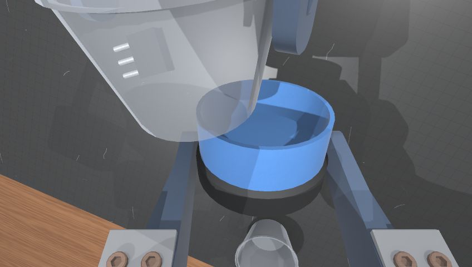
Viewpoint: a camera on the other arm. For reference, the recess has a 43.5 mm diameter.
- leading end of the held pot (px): x=196, y=99
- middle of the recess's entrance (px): x=264, y=107
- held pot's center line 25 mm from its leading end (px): x=180, y=20
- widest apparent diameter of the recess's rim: 129 px
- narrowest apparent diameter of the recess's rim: 65 px
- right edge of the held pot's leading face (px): x=256, y=95
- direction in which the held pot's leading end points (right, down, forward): [0.07, 0.73, 0.68]
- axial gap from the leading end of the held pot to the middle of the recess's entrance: 4.6 mm
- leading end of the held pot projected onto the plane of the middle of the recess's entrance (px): x=197, y=112
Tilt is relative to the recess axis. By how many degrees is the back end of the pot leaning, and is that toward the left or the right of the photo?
4°, toward the left.
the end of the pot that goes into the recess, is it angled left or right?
right
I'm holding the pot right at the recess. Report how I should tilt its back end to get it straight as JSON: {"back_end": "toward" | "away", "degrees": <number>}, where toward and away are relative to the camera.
{"back_end": "away", "degrees": 7}
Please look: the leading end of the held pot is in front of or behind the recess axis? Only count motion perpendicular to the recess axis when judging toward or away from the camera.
in front
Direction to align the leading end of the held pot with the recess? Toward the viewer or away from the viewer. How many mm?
away, 3.1 mm
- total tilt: 8 deg
